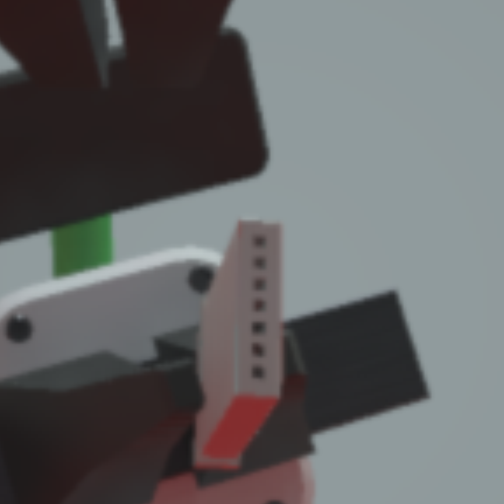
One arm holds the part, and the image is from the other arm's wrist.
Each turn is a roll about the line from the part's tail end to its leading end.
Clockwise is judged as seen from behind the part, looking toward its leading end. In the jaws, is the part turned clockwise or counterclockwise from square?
counterclockwise
